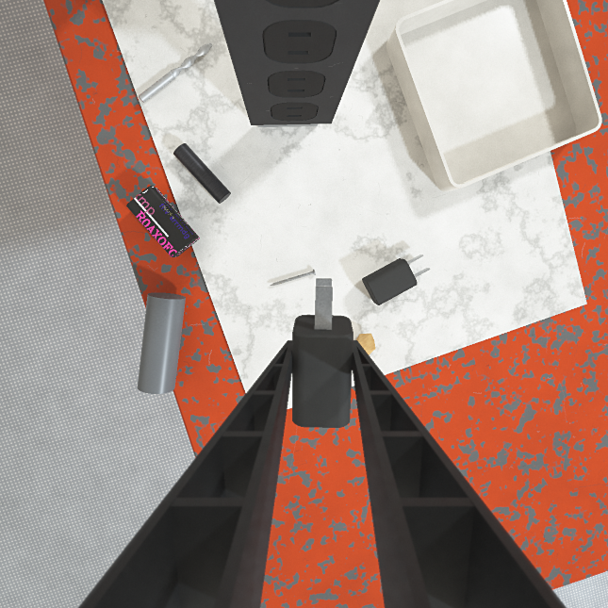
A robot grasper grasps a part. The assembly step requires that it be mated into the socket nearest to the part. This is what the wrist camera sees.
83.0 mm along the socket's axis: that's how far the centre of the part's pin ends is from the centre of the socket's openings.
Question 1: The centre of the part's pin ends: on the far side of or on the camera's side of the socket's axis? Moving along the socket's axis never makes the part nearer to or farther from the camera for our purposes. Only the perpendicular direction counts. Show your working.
Tip at [324, 282], socket at [299, 44]
Gap along the axis ≈ 83.0 mm
Pushed straight in, it lands at [313, 48]
Its miss has a component of 4.7 px away from the camera
Scale that way ≈ 1.38 px/mm
Offset = 4.7 / 1.38 = 3.4 mm
Answer: far side

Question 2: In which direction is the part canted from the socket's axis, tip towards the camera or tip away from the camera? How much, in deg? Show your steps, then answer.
If it were straight, the part would be seen about 96° from end-on
It's seen about 103° from end-on
Its rear end leans 103 - 96 = 7° away from the camera, so its tip points towards the camera
Answer: towards, 7°

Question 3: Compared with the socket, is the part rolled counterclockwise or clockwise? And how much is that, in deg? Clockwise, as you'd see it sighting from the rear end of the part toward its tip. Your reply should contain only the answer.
counterclockwise, 5°

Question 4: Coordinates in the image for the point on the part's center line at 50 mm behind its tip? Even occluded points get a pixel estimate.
[321, 402]

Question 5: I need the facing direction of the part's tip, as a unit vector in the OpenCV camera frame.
[0.02, -0.97, -0.23]

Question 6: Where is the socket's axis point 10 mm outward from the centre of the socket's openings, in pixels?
[300, 74]

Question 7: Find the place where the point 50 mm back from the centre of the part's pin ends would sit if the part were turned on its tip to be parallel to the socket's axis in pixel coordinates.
[329, 409]
